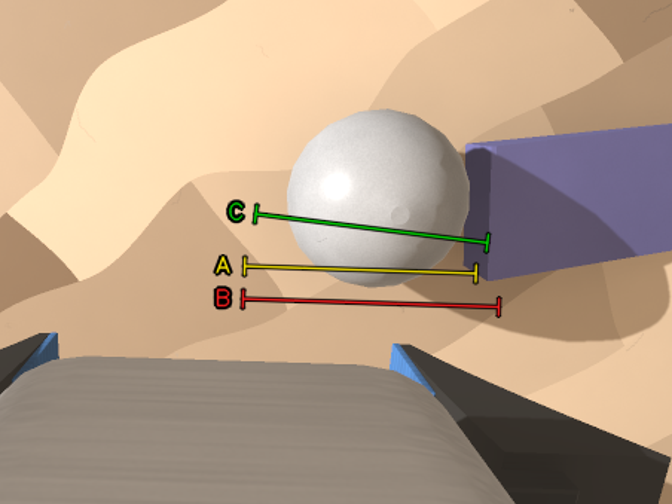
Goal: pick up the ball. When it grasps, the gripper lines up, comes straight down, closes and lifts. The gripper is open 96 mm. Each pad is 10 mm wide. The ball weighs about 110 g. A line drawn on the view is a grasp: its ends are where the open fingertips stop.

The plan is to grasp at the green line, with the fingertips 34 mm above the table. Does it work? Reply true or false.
true
